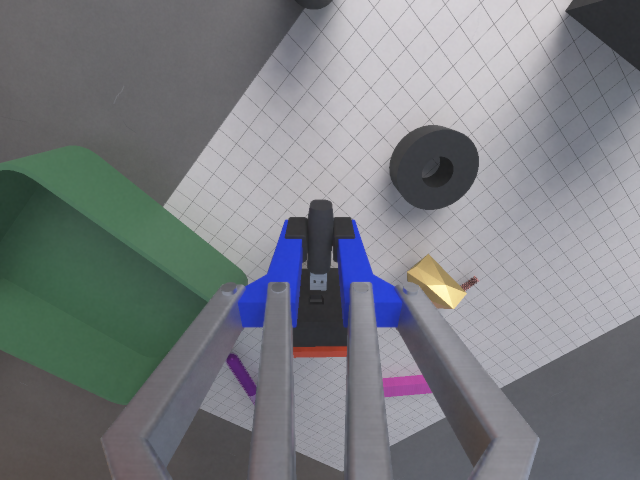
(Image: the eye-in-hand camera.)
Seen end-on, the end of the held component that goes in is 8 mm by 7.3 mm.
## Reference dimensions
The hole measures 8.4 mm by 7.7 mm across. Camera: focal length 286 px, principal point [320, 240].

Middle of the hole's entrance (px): [316, 299]
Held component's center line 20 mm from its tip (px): [319, 253]
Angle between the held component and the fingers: 89°
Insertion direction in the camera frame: [0.00, 0.88, 0.48]
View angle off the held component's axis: 48°
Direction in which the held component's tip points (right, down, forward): [-0.03, 0.84, 0.54]
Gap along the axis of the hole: 11.3 mm
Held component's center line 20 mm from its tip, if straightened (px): [317, 251]
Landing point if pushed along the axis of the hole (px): [318, 302]
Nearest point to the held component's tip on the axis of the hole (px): [315, 282]
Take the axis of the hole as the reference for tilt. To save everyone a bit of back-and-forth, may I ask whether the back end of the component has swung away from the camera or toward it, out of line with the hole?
Toward
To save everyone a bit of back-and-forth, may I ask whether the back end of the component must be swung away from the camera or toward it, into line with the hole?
Away
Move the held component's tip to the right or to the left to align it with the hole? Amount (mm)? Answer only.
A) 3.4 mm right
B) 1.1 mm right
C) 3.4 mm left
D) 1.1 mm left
D
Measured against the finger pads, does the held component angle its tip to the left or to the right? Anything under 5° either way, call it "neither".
neither
